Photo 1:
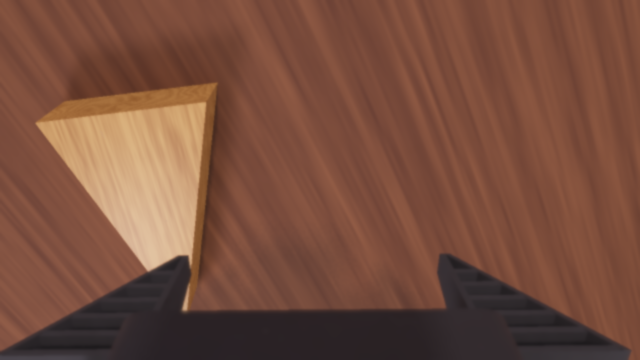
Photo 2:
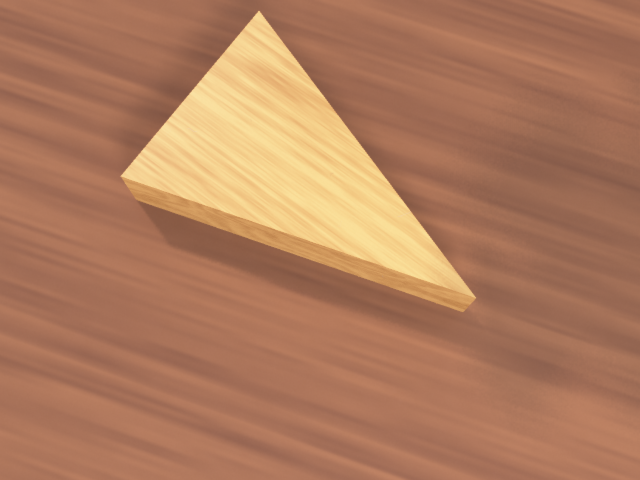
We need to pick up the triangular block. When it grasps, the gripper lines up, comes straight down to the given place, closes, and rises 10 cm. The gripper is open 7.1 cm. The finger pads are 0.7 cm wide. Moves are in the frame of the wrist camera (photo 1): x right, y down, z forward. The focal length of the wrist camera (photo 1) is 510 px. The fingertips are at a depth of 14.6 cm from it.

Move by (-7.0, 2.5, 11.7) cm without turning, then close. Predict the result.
It's held firmly, and lifts cleanly.

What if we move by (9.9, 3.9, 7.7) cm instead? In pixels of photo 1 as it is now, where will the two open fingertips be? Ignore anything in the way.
(461, 325) and (623, 323)

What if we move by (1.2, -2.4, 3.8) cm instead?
(250, 180) and (447, 179)

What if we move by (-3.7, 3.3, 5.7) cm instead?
(134, 324) and (313, 323)

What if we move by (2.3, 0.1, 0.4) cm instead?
(270, 265) and (512, 263)

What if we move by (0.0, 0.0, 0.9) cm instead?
(197, 259) and (431, 258)

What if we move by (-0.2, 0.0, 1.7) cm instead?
(195, 255) and (418, 254)

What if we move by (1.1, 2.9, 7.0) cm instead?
(258, 305) and (425, 303)
